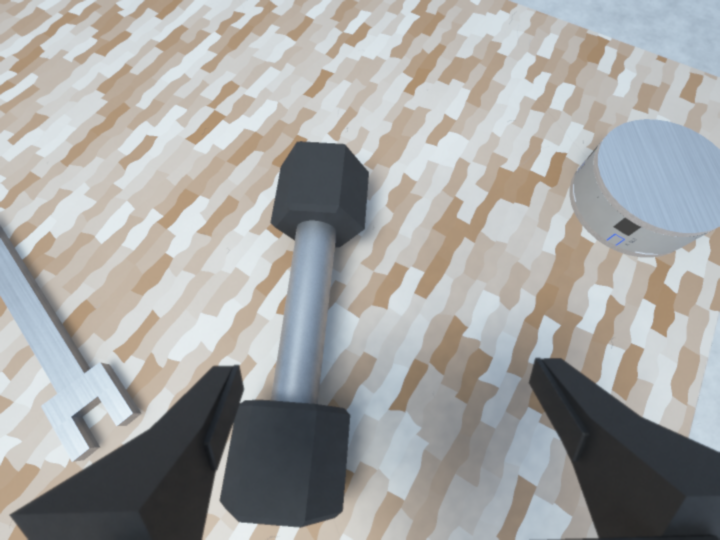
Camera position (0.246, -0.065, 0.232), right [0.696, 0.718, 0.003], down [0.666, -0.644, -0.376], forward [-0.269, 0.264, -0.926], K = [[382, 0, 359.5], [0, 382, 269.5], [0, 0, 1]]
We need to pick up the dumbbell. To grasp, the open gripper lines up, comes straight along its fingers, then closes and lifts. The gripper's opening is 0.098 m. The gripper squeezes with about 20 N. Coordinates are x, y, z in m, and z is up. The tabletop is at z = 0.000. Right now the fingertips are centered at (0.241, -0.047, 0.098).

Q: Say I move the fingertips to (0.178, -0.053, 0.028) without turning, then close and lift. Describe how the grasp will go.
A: It slips out of the fingers as they lift.

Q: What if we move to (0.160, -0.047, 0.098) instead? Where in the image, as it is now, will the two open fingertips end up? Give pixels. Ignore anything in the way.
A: (115, 223) and (363, 219)

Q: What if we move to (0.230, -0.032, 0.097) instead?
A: (257, 325) and (528, 319)
